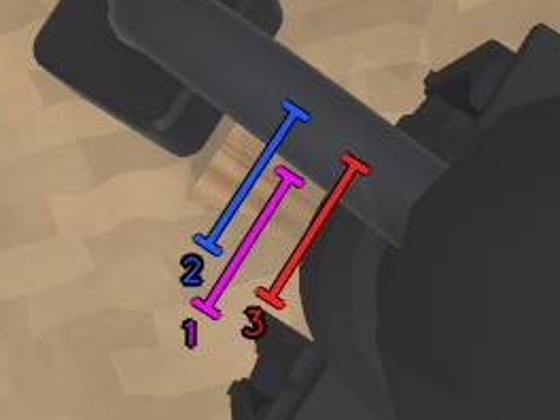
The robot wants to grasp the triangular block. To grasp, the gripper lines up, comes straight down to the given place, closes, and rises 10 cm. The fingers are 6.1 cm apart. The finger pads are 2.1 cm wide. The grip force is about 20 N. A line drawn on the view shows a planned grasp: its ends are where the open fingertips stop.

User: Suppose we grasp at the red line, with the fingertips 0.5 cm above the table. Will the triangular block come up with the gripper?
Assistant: Yes
